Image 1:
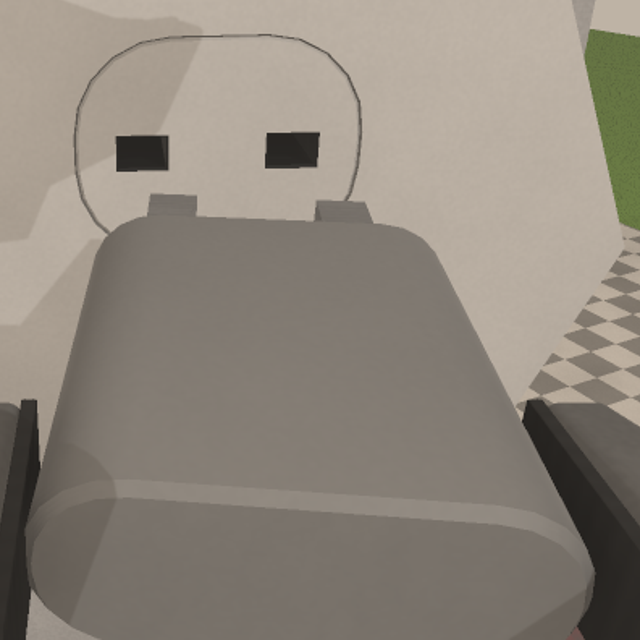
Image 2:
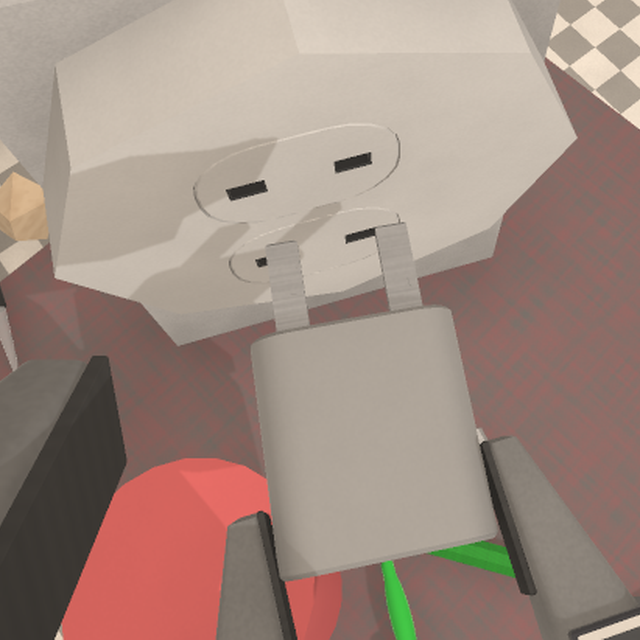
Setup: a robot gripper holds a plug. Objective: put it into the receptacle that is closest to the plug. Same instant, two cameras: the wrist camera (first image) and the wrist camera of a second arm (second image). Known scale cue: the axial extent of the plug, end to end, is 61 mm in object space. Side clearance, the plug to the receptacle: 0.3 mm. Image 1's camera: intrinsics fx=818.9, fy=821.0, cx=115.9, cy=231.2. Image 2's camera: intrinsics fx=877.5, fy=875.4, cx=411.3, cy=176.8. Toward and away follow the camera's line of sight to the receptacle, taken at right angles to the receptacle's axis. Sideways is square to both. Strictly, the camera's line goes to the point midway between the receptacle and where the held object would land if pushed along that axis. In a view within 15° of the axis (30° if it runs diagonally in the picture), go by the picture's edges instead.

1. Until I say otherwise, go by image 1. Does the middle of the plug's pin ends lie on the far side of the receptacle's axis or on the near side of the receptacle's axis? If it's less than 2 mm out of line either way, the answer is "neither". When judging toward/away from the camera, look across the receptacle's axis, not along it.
Far side

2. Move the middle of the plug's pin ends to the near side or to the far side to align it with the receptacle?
Near side

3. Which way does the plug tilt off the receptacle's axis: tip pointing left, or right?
Right

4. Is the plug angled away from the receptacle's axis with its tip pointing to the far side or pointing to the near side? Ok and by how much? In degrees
2° to the near side

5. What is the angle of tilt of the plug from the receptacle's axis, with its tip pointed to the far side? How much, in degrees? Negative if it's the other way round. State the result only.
-2
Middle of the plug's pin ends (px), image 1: (255, 209)
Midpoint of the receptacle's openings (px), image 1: (217, 152)
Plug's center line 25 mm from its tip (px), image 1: (266, 309)
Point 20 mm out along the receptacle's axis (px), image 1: (235, 200)
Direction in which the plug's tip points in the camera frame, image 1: [0.10, -0.45, 0.89]
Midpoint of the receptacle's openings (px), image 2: (300, 176)
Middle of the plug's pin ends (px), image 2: (336, 235)
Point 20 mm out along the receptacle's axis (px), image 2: (325, 265)
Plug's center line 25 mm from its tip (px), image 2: (356, 358)
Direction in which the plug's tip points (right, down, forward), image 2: [-0.19, -0.91, 0.36]
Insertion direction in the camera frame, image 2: [-0.29, -0.86, 0.42]
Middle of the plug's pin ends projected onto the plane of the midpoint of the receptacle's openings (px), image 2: (320, 180)
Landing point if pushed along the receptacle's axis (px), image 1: (241, 178)

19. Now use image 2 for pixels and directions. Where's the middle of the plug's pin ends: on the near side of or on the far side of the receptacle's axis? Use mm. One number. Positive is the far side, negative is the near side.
+4.2

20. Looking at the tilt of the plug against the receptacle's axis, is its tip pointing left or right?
Right
